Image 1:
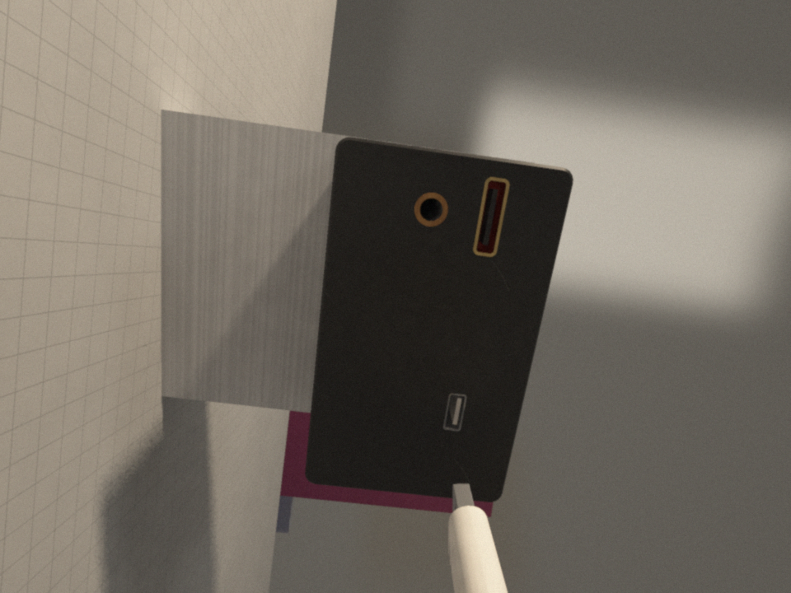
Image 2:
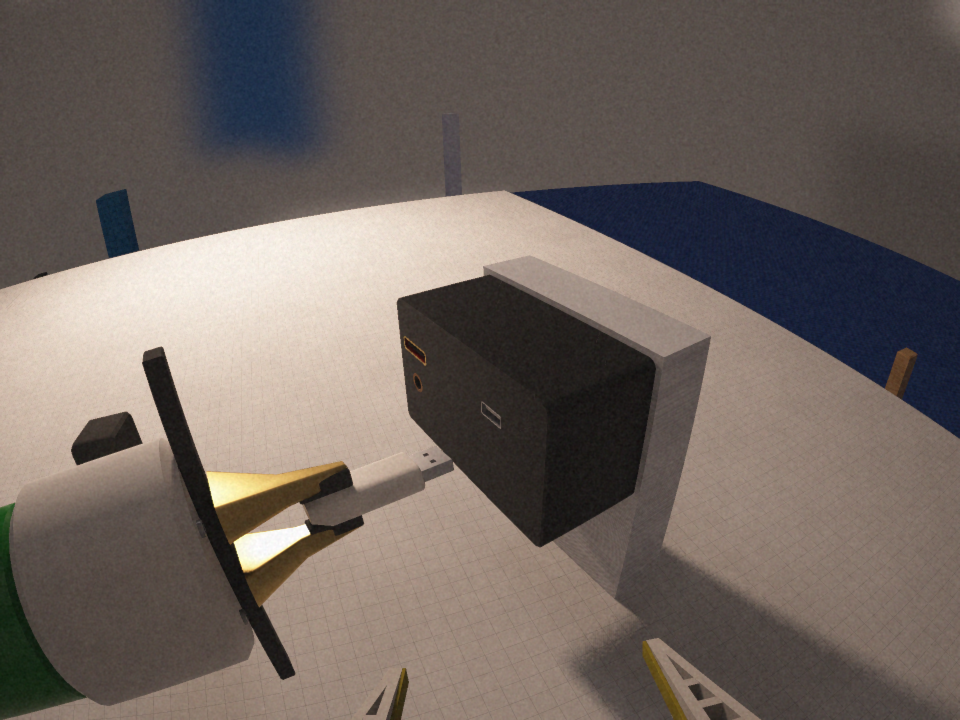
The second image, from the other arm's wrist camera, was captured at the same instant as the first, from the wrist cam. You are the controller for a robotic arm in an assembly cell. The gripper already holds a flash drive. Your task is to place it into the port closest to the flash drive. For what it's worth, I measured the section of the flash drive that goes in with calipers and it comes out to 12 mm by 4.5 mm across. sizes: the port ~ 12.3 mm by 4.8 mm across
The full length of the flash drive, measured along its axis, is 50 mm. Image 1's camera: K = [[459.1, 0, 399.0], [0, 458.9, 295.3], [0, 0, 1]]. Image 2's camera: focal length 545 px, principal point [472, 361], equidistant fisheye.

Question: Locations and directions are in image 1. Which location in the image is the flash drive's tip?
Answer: [460, 502]
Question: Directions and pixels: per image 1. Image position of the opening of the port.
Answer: [454, 412]
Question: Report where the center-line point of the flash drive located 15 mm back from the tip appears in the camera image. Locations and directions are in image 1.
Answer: [469, 544]
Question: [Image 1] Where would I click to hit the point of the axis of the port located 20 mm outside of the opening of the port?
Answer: [464, 448]
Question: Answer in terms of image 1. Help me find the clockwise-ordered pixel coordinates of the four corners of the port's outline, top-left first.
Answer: [450, 394], [465, 396], [458, 429], [444, 428]
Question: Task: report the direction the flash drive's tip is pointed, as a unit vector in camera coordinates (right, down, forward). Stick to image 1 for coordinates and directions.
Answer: [-0.01, -0.25, 0.97]
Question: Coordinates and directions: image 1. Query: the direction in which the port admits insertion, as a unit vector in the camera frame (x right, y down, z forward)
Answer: [-0.02, -0.27, 0.96]
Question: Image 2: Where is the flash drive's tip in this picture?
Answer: [445, 457]
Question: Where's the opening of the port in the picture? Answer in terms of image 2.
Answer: [491, 414]
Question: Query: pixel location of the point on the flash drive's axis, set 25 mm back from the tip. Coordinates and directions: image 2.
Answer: [378, 484]
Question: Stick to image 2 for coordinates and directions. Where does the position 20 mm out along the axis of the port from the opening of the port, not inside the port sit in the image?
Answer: [444, 433]
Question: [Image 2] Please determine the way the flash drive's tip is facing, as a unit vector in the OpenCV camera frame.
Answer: [0.85, -0.28, 0.44]
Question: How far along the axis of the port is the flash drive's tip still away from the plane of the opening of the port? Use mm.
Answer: 27.0 mm
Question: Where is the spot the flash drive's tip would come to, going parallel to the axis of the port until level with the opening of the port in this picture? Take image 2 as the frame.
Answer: [510, 430]
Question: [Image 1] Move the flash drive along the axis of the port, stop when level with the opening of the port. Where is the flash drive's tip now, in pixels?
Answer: [448, 445]
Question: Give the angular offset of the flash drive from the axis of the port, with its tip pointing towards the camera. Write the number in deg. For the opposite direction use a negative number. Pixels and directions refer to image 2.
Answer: 1
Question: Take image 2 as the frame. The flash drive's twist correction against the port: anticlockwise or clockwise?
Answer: The twist correction is clockwise.
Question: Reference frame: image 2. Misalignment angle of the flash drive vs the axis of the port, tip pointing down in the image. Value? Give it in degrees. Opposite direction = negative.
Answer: 0
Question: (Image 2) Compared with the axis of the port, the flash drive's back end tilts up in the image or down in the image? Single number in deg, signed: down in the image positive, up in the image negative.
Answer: 0
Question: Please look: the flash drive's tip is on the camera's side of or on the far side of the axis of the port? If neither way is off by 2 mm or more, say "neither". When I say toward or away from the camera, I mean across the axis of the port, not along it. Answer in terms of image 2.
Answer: Camera's side
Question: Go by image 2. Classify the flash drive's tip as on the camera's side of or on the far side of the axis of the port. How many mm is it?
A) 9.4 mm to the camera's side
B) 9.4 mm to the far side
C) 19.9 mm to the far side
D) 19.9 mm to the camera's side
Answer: A
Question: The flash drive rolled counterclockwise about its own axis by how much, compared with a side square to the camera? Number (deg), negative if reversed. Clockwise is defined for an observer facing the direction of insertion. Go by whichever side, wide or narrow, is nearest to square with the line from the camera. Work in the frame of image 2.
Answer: -33
